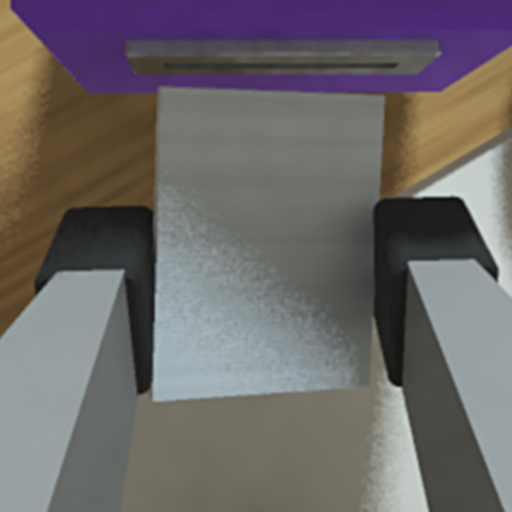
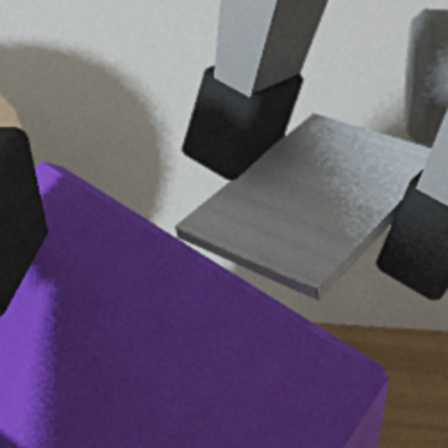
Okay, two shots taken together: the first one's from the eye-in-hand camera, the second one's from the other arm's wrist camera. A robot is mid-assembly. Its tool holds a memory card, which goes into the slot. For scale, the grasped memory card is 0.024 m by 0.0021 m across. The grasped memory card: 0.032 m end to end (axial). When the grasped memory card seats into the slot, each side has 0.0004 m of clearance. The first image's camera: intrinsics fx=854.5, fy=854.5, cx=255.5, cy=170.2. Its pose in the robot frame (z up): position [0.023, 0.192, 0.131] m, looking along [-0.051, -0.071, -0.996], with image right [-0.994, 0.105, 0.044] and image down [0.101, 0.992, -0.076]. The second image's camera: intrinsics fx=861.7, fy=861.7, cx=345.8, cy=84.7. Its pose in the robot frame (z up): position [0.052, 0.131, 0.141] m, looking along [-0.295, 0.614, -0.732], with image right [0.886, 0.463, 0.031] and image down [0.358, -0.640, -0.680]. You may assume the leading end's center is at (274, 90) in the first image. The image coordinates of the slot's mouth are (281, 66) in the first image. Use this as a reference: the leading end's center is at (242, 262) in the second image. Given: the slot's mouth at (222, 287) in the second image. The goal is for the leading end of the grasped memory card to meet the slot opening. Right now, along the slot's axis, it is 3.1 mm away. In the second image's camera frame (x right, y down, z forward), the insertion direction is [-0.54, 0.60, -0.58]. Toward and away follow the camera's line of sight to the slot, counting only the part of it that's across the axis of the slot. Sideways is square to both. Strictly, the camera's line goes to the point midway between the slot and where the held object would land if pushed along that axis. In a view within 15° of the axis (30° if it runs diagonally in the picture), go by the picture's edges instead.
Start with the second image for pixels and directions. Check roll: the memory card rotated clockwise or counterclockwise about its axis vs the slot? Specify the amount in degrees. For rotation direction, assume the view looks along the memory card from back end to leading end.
15 degrees clockwise
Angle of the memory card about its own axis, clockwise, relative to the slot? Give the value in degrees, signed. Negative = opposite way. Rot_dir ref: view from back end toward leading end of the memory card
15
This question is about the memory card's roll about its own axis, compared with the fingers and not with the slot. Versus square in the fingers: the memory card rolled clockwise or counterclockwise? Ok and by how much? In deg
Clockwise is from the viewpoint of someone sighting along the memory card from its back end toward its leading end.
17 degrees clockwise
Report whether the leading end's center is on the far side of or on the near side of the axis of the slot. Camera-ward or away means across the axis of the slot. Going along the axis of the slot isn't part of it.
near side
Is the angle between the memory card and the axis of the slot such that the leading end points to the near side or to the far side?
near side
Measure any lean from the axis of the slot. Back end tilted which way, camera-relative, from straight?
Away from the camera.
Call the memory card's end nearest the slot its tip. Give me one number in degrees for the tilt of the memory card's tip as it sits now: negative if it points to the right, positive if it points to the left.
+6°
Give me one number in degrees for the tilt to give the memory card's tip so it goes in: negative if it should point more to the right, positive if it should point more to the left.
-6°
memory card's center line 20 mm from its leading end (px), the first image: (266, 281)
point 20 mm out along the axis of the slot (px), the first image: (283, 254)
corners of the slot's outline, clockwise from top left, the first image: (163, 63), (399, 63), (393, 68), (165, 68)
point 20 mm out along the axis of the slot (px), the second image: (311, 183)
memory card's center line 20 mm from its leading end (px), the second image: (332, 178)
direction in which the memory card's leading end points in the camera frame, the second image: [-0.57, 0.46, -0.68]
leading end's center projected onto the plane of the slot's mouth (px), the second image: (227, 280)
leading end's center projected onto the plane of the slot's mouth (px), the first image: (274, 60)
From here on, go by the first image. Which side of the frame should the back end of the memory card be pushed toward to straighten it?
Right
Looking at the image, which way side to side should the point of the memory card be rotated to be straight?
Left
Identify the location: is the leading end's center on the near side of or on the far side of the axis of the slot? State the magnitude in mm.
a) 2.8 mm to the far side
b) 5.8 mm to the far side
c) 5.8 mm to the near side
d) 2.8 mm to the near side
d
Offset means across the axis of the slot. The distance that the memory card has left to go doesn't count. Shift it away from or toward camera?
Away
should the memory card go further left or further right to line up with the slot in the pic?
further right
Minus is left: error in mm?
-0.7 mm
